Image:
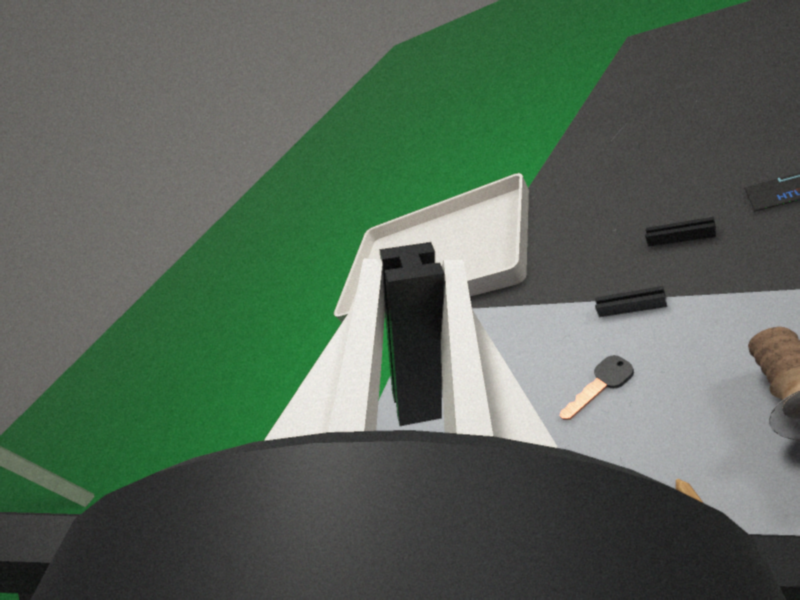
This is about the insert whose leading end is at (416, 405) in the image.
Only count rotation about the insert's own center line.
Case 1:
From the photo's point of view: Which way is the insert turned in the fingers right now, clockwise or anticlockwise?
Anticlockwise
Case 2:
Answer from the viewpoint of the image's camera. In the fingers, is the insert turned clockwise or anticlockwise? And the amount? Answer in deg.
Anticlockwise, 13 degrees
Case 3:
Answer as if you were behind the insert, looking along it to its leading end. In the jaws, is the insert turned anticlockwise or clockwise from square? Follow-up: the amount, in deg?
Anticlockwise, 13 degrees
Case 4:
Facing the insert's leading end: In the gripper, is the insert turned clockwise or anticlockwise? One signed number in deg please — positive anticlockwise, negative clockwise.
-13
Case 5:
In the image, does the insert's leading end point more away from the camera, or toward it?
Away
